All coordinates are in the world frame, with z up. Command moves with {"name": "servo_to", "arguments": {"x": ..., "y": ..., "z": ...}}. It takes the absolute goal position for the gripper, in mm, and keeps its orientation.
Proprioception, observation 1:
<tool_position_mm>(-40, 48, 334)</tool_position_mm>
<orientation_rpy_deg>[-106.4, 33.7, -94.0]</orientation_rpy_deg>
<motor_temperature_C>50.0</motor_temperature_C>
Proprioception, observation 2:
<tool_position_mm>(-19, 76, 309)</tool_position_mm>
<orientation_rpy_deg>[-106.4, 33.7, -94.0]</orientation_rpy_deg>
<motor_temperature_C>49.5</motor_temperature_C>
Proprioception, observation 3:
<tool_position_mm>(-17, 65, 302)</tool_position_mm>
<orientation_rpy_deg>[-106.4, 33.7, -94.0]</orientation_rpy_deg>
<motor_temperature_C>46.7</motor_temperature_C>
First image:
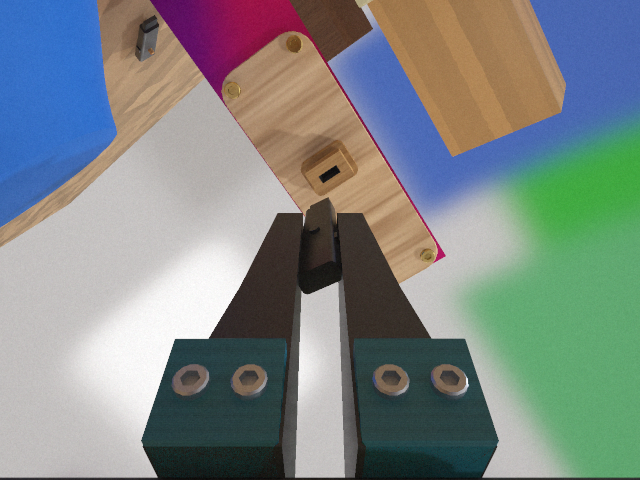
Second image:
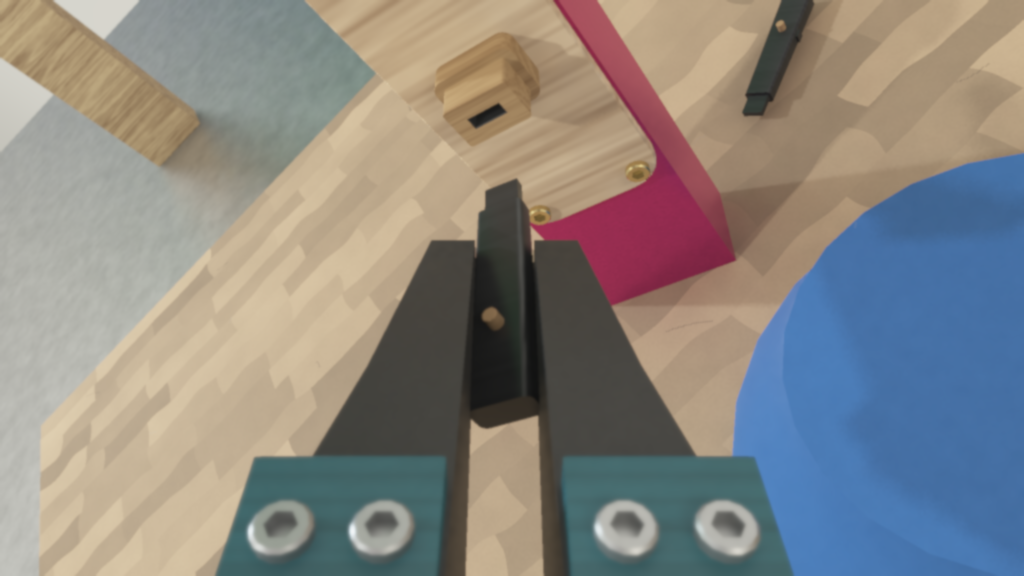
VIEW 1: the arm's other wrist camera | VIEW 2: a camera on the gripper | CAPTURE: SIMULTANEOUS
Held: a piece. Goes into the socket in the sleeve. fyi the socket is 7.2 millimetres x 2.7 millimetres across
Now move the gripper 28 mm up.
{"name": "servo_to", "arguments": {"x": -17, "y": 65, "z": 330}}
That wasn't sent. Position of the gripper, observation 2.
(-19, 76, 309)
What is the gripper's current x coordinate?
-17
